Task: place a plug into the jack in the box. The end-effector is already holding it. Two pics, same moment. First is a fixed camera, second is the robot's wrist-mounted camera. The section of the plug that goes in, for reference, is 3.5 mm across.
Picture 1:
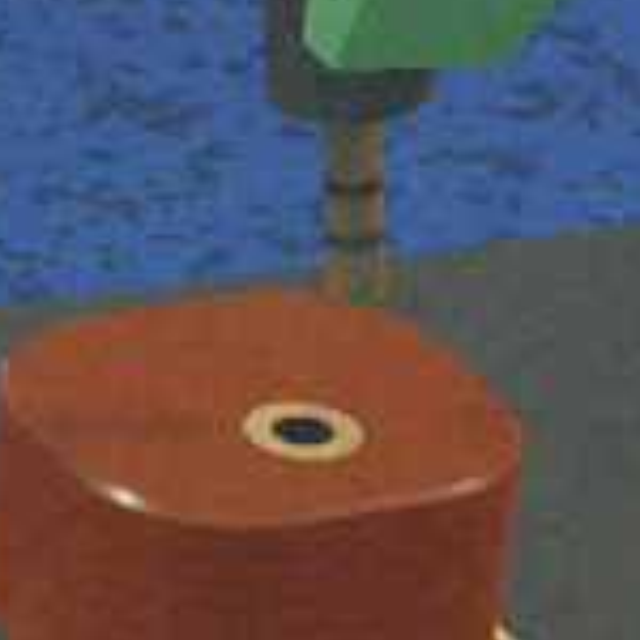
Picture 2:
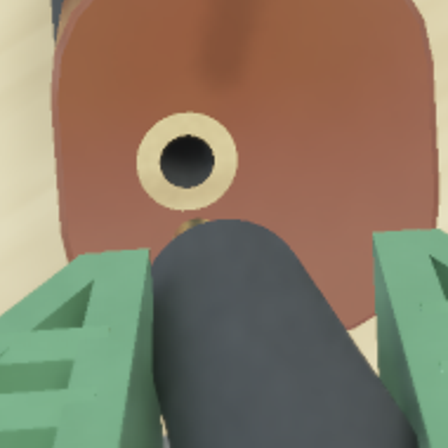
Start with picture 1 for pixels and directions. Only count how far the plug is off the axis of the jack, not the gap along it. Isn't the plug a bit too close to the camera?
No

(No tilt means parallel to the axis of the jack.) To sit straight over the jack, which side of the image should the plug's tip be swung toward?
Left

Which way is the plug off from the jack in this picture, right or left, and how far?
Right, 2.2 mm
